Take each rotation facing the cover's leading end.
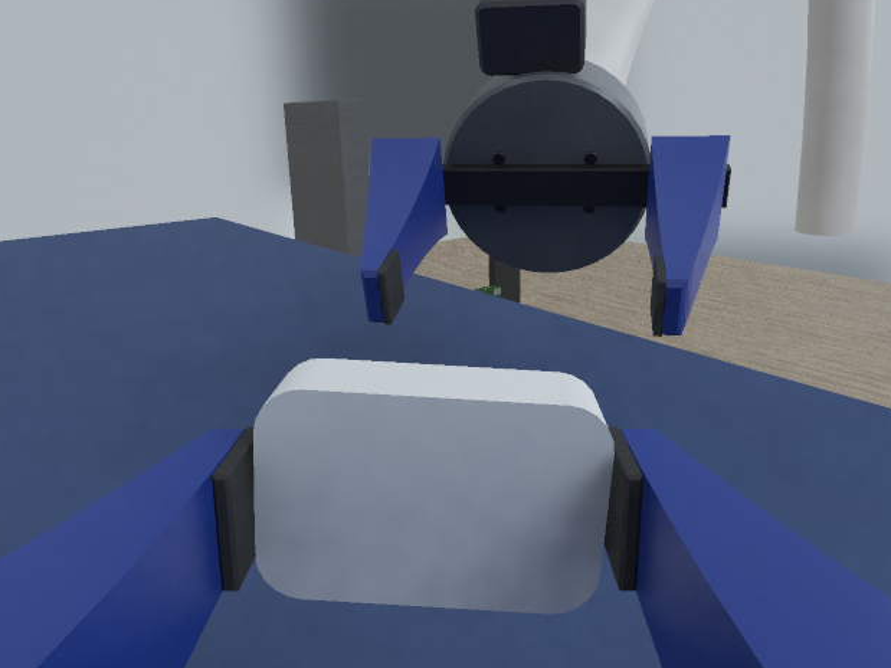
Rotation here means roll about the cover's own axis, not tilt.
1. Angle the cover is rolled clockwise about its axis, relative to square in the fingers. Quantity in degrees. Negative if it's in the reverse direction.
-3
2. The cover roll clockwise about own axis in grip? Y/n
no
